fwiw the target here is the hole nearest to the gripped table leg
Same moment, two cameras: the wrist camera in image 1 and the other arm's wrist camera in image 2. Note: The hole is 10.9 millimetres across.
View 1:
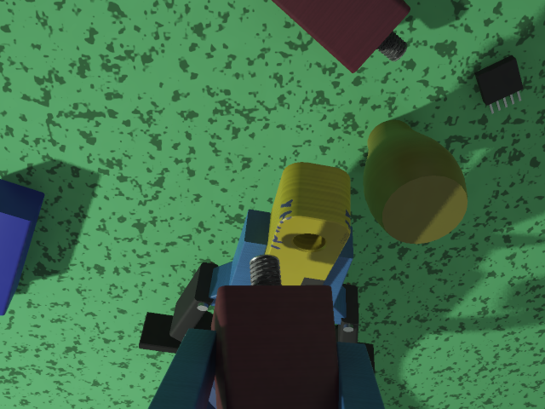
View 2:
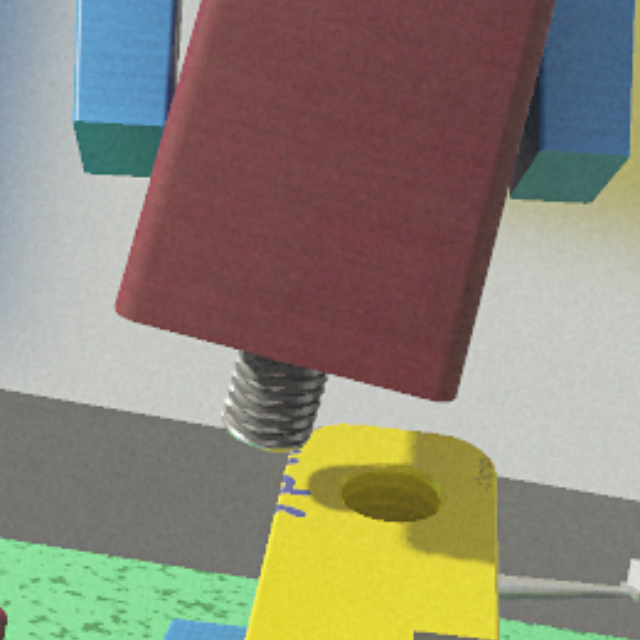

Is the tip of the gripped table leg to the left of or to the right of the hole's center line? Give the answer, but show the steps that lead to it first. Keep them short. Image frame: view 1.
Leading end at (264, 260), hole at (309, 243)
Gap along the axis ≈ 7.6 mm
Pushed straight in, it lands at (266, 240)
Its miss has a component of 42.6 px to the left
Scale that way ≈ 3.0 px/mm
Offset = 42.6 / 3.0 = 14.2 mm
Answer: left

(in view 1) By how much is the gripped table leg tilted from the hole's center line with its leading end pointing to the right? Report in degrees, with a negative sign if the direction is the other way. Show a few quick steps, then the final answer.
Leading end at (264, 260)
30 mm back along its center line: (271, 351)
If it were straight, that would be at (254, 351)
The difference has a component of 16.8 px to the right
At about 3.41 px/mm, that's 16.8 / 3.41 = 4.9 mm
Its tail end leans asin(4.9 / 30) = 9° that way, so its leading end points to the left
Answer: -9

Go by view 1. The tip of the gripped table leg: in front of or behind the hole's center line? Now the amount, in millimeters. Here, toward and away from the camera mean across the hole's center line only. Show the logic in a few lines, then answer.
View 1: leading end at (264, 260), hole at (309, 243)
View 2: leading end at (265, 428), hole at (391, 491)
Let g be the gap along the axis, d the offset away from view 1's camera, and s the offset to the right in view 1
s ≈ -14.2 mm
In view 1 it looks 6.6 mm out along the axis: 0.86 g + 0.51 d + 0.02 s = 6.6
In view 2 it looks 5.1 mm out along the axis: 0.86 g - 0.51 d + 0.07 s = 5.1
Solving: g = 7.5 mm, d = 0.8 mm
Answer: 0.8 mm behind
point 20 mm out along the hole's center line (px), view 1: (306, 298)
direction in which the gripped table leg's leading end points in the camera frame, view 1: [-0.09, -0.82, 0.56]
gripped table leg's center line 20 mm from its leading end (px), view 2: (310, 260)
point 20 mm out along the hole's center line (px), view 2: (409, 326)
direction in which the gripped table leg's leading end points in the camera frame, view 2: [-0.25, 0.90, 0.36]
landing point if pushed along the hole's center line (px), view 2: (261, 490)

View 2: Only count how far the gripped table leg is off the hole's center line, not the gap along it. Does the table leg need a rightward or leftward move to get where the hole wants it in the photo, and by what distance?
Rightward, 14.1 mm

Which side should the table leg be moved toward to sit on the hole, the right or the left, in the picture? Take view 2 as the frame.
right
